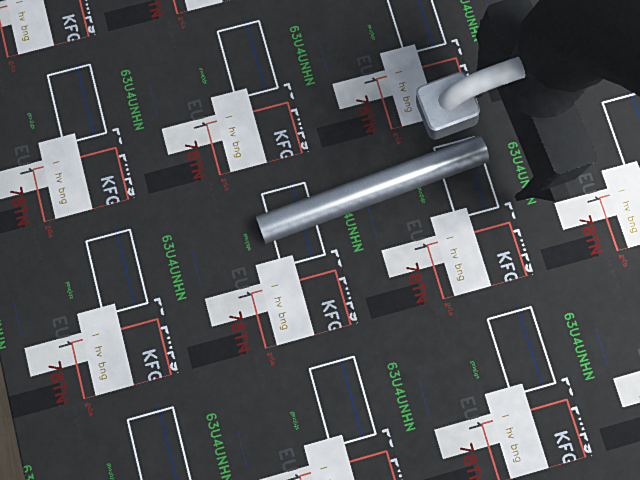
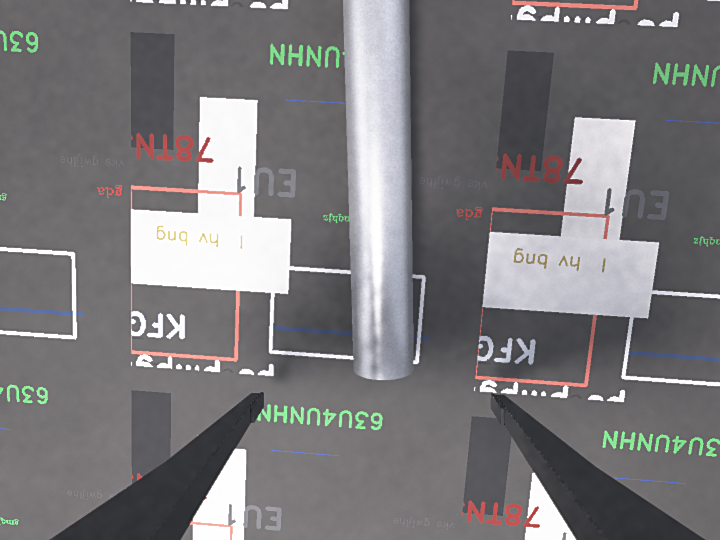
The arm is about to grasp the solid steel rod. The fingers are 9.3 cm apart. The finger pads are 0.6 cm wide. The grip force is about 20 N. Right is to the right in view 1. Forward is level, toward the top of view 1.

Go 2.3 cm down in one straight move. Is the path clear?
No
